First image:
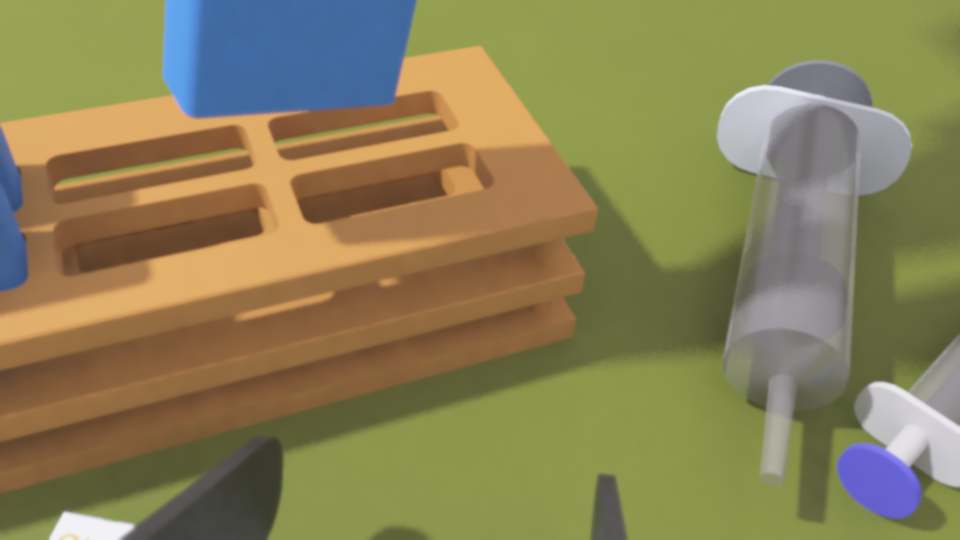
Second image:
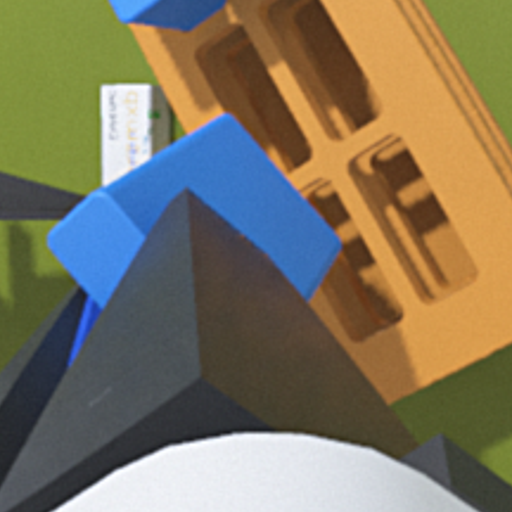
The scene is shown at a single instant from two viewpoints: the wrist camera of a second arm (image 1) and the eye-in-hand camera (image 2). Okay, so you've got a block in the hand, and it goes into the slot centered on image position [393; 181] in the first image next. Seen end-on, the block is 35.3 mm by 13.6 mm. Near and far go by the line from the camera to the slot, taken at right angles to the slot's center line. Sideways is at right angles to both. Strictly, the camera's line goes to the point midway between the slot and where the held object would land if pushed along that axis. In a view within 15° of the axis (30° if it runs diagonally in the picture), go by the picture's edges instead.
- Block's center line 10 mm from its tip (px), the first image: (290, 34)
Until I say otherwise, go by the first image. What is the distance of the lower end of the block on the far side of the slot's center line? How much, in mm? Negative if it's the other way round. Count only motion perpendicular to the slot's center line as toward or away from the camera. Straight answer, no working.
-3.3
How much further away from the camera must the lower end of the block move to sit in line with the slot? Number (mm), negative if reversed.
3.3
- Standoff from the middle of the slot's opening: 22.6 mm
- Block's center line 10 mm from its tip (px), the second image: (247, 213)
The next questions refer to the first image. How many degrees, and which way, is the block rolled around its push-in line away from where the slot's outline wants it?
8° counterclockwise.
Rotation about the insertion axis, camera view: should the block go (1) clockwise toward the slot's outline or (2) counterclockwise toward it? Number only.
1
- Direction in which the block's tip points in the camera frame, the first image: [-0.25, 0.75, 0.62]
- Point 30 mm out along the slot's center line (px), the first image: (391, 36)
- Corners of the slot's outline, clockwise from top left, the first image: (286, 176), (470, 140), (498, 186), (306, 226)
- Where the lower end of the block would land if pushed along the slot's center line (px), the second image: (303, 187)
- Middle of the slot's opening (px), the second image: (340, 261)
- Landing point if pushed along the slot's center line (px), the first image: (295, 197)
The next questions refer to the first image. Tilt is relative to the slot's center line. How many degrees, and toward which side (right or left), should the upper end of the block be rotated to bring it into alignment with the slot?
12° to the left
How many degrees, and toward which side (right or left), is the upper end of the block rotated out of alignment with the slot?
12° to the right
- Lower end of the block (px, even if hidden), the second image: (262, 198)
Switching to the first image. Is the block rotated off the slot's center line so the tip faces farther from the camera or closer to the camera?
Closer
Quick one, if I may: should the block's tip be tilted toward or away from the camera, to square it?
Away
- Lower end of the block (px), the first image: (283, 90)
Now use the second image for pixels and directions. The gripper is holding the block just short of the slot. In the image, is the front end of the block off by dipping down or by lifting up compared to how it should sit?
up
